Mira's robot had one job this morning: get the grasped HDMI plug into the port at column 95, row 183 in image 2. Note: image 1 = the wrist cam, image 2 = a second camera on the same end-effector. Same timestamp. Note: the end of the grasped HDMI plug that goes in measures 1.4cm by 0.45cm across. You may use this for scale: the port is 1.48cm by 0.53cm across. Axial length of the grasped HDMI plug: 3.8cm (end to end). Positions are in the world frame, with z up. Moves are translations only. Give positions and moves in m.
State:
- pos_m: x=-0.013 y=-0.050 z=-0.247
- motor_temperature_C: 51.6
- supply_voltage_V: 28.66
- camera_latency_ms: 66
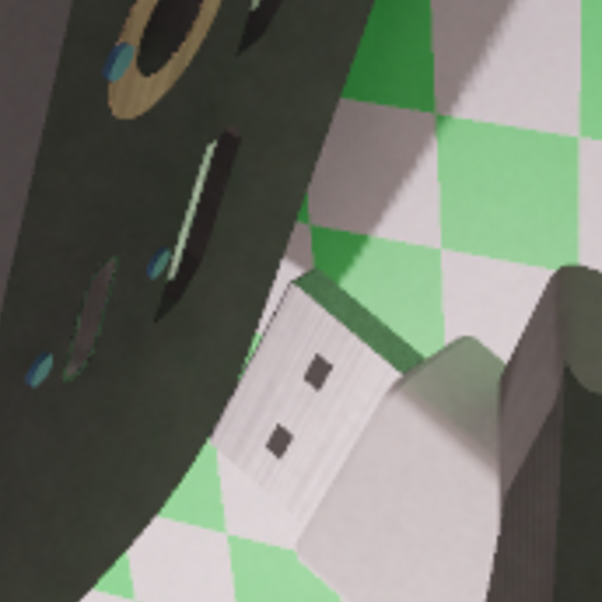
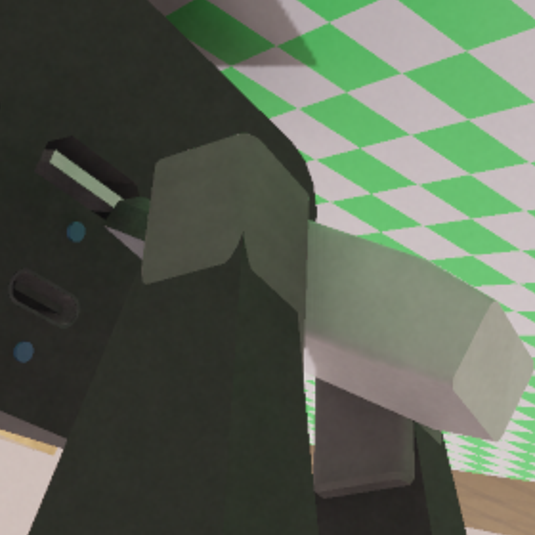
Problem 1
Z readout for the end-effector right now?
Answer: -0.247
